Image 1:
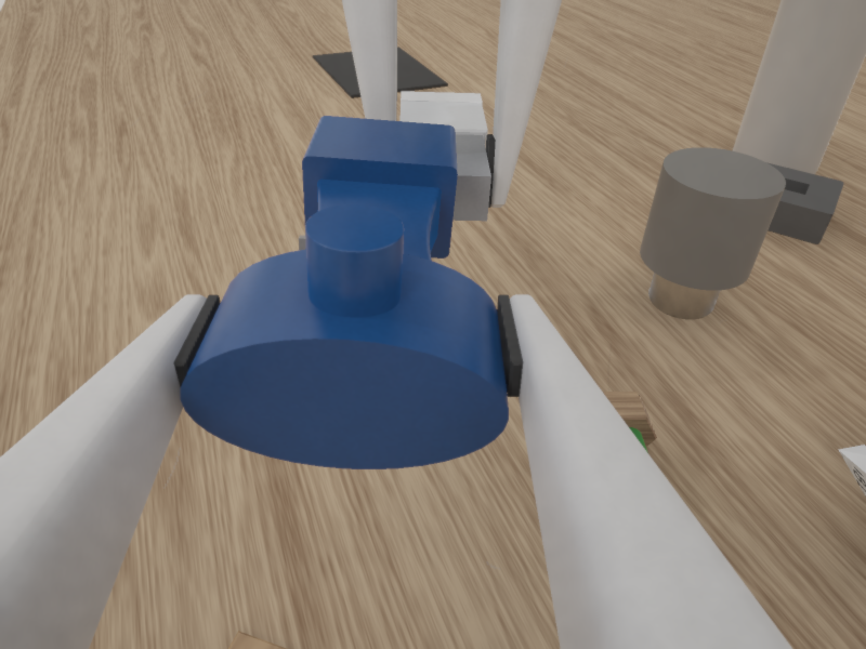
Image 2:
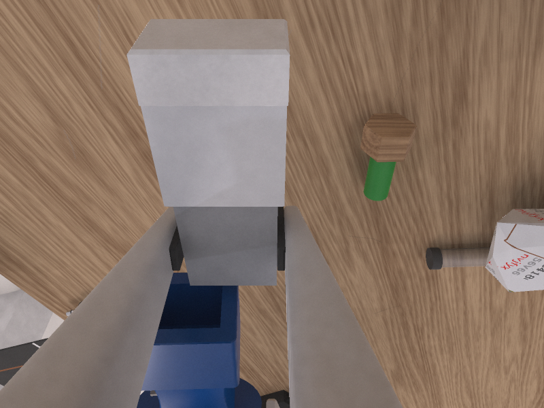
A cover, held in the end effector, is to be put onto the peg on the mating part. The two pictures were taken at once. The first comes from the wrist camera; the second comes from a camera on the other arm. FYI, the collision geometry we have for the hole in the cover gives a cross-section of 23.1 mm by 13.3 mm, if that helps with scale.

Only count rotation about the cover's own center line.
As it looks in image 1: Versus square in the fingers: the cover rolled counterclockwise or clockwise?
clockwise
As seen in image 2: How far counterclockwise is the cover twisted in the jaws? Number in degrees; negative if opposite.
+4
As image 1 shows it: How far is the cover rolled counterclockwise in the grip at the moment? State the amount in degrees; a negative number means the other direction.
-4
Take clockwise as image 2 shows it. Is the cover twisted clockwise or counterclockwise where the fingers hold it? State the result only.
counterclockwise
